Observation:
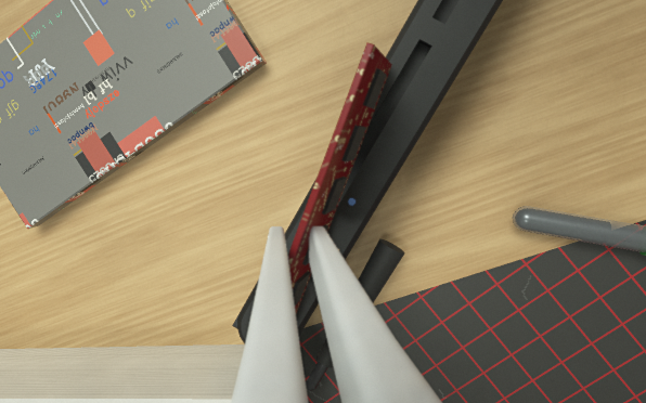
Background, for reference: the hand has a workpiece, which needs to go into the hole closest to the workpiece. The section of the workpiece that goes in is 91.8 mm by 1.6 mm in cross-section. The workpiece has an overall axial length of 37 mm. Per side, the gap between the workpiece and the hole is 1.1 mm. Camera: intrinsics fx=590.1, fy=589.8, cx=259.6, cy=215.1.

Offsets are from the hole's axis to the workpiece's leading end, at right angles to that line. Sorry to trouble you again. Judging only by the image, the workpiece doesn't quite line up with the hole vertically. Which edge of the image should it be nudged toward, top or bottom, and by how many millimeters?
Top, 7.6 mm
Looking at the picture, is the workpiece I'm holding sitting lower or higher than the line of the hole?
lower
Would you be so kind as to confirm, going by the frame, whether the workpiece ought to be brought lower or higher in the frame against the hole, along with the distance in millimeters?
Higher, 7.6 mm
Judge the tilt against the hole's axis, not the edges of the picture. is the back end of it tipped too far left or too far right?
left
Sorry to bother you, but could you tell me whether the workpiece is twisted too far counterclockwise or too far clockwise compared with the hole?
Counterclockwise
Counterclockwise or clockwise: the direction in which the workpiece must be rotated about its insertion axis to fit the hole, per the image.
clockwise
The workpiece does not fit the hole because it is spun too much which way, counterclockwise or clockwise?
counterclockwise
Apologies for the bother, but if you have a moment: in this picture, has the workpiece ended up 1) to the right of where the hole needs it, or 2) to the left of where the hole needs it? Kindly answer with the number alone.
2
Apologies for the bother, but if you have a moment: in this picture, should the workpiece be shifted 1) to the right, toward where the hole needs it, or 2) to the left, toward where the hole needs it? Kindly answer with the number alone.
1
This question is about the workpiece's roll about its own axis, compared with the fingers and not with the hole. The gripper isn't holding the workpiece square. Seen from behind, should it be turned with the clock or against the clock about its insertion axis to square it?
It should be turned against the clock.
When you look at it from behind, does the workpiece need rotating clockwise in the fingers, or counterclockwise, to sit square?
counterclockwise
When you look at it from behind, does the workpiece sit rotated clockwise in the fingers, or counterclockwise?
clockwise
